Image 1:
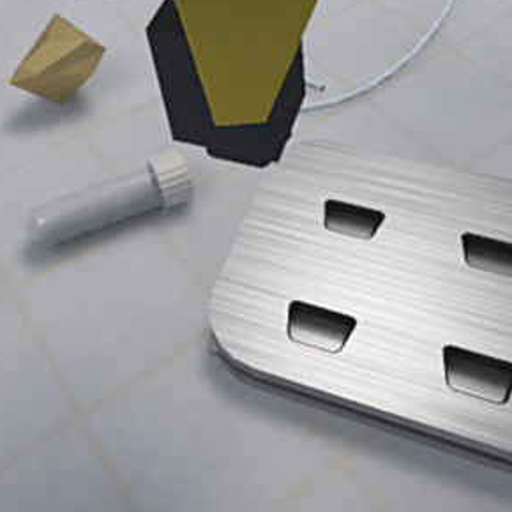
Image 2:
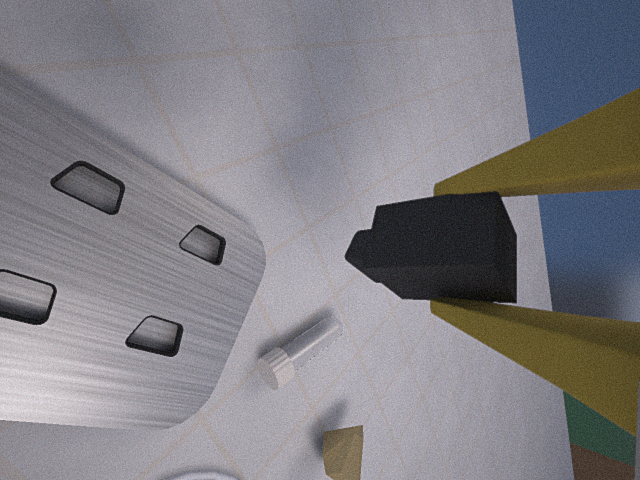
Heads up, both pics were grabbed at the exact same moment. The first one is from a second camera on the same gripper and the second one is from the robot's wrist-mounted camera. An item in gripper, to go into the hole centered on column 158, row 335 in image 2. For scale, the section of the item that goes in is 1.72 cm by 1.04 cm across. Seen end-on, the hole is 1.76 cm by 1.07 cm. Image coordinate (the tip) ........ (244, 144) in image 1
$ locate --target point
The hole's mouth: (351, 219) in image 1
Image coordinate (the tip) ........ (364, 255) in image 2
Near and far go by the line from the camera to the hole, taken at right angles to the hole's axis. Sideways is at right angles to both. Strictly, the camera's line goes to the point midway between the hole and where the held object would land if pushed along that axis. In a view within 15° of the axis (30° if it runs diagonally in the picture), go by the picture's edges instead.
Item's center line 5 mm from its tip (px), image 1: (242, 127)
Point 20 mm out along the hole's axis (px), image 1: (357, 176)
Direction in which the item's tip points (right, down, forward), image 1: [0.12, 0.62, 0.77]
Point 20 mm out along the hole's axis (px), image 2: (175, 349)
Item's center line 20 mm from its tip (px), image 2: (434, 251)
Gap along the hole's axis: 7.03 cm
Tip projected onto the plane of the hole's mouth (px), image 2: (244, 252)
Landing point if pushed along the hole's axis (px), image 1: (252, 322)
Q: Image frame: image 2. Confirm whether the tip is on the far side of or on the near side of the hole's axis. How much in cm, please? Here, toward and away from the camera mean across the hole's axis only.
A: 2.22 cm to the far side
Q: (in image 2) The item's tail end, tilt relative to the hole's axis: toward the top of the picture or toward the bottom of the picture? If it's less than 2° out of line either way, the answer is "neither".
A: Up
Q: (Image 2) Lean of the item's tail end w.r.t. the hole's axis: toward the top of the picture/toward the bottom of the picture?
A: Up
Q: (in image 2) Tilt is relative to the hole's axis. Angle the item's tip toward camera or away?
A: away
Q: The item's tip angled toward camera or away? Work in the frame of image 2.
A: toward
